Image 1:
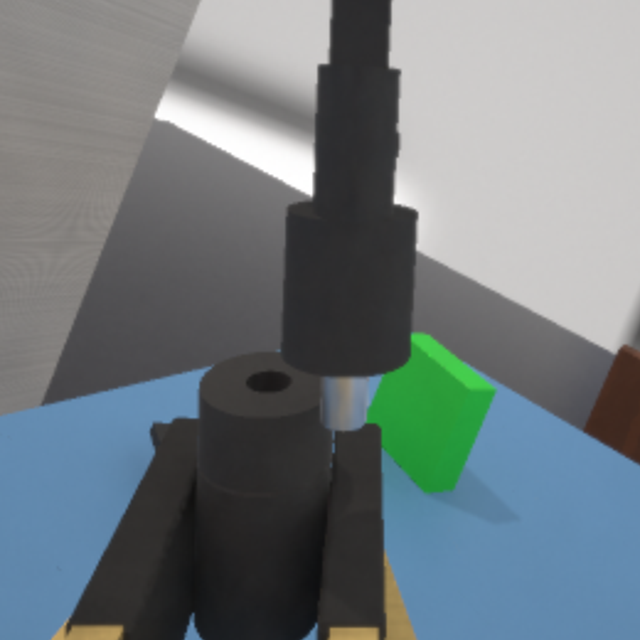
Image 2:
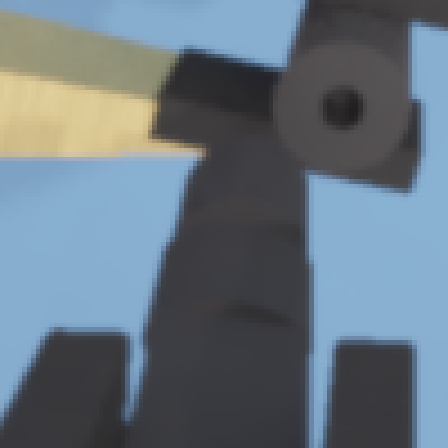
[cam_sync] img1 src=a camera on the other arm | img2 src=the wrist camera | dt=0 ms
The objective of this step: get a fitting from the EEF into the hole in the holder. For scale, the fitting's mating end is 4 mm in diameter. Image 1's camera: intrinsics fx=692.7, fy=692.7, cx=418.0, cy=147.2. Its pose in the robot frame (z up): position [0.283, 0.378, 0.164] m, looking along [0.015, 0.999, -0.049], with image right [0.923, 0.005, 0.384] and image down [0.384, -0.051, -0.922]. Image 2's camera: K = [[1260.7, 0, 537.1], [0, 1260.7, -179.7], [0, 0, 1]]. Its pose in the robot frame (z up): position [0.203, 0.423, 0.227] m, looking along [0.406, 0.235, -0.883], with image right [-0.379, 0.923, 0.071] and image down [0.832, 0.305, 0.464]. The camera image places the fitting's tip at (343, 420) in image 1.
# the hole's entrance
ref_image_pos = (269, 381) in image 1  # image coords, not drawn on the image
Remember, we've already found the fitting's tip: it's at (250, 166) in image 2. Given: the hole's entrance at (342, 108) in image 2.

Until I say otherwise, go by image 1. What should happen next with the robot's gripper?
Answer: Tilt the fitting's back end 4.4° to the near side, pivoting on its tip. Move the fitting 6.7 mm left and 7.3 mm to the far side. Then guide it straight in.

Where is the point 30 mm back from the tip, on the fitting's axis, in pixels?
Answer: (359, 67)

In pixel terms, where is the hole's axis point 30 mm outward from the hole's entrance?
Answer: (282, 61)

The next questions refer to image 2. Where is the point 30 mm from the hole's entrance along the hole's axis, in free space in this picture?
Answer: (316, 269)

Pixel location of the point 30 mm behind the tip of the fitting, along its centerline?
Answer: (227, 347)

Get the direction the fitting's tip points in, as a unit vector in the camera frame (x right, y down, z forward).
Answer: [-0.17, -0.15, 0.97]

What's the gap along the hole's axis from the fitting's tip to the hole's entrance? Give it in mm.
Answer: 0.3 mm

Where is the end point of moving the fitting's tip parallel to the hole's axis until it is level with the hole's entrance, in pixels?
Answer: (251, 164)

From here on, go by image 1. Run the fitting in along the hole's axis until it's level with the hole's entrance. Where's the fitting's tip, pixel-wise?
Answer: (343, 423)

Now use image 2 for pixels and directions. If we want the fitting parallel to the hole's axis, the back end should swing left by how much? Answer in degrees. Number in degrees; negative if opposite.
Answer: 4.4
